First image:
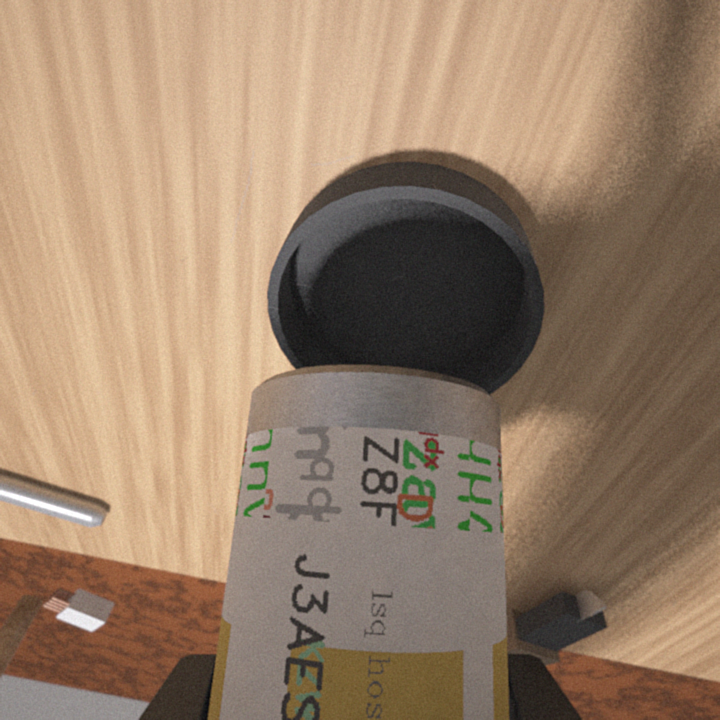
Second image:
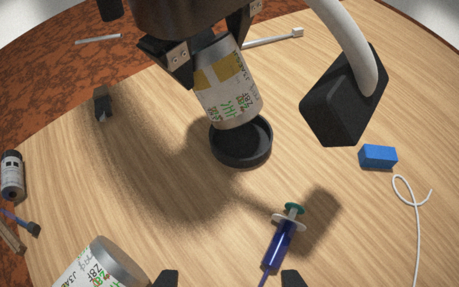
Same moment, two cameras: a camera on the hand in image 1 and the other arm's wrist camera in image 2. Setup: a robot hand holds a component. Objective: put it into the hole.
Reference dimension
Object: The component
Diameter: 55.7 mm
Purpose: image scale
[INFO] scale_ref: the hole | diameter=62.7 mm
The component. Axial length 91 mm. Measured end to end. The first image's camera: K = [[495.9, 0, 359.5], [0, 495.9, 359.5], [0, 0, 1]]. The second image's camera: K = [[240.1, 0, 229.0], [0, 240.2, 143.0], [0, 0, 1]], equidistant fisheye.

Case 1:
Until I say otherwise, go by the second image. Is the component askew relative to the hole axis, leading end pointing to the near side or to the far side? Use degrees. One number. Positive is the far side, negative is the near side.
-19
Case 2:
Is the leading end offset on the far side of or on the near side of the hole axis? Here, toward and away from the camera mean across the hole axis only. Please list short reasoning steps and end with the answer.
The second image: leading end at (238, 113), hole at (241, 133)
The first image: leading end at (374, 399), hole at (401, 321)
Let g be the gap along the axis, d the offset away from the second image's camera, and s the offset to the right in the second image
s ≈ -3.8 mm
In the second image it looks 19.0 mm out along the axis: 0.61 g + 0.79 d + 0.01 s = 19.0
In the first image it looks -4.5 mm across the axis (right is positive): -0.78 d - 0.63 s = -4.5
Solving: g = 19.8 mm, d = 8.8 mm
Answer: Far side
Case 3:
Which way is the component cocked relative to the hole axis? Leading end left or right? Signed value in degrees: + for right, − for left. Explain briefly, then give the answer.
Leading end at (238, 113)
50 mm back along its center line: (216, 70)
If it were straight, that would be at (239, 74)
The difference has a component of 24.8 px left
At about 1.13 px/mm, that's 24.8 / 1.13 = 21.9 mm
Its rear end leans asin(21.9 / 50) = 26° that way, so its leading end points right
Answer: +26
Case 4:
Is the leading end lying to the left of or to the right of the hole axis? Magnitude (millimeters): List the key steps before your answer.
Leading end at (238, 113), hole at (241, 133)
Gap along the axis ≈ 19.8 mm
Pushed straight in, it lands at (237, 126)
Its miss has a component of 3.6 px left
Scale that way ≈ 0.95 px/mm
Offset = 3.6 / 0.95 = 3.8 mm
Answer: Left, 3.8 mm
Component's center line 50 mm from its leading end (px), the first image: (361, 643)
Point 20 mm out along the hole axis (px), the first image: (396, 374)
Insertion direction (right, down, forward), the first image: [0.11, -0.63, 0.76]
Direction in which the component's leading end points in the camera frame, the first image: [0.06, -0.95, 0.31]
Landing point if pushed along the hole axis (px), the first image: (381, 346)
